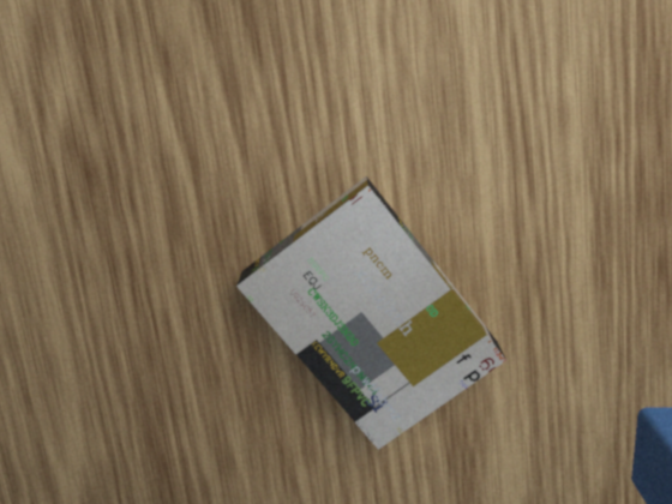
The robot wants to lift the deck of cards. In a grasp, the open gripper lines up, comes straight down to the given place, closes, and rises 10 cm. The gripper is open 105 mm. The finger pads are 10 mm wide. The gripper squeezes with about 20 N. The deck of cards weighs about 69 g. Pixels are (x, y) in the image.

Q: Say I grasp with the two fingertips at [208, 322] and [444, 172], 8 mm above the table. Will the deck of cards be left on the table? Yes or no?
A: No
